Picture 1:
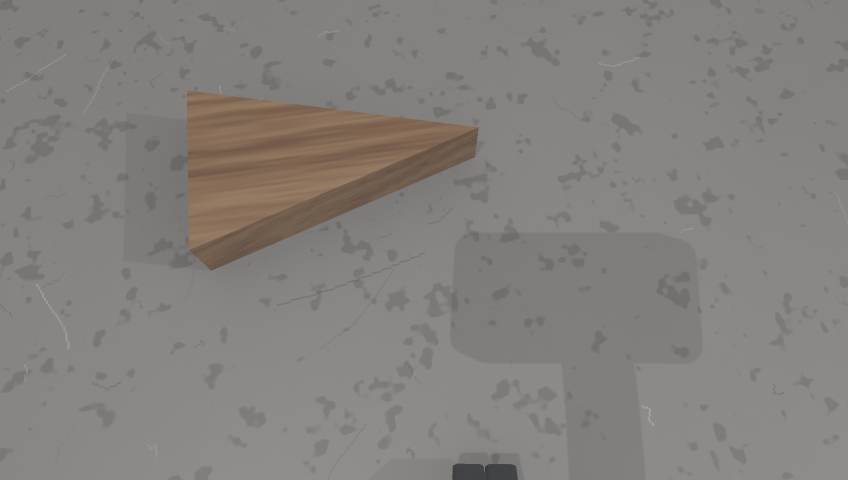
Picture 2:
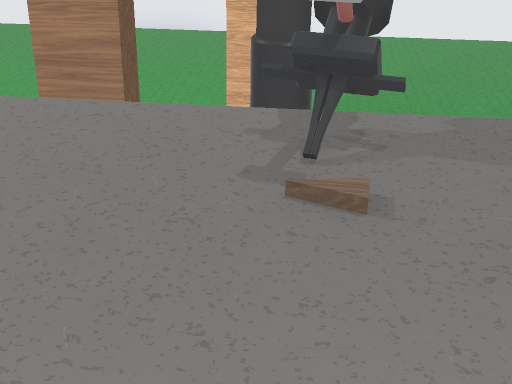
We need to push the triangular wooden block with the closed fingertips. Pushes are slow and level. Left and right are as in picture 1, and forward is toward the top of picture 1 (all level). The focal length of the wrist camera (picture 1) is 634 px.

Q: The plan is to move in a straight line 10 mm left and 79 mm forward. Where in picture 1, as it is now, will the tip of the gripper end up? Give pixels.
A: (432, 117)

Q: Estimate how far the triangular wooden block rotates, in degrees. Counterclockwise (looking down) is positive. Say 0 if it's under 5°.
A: 23
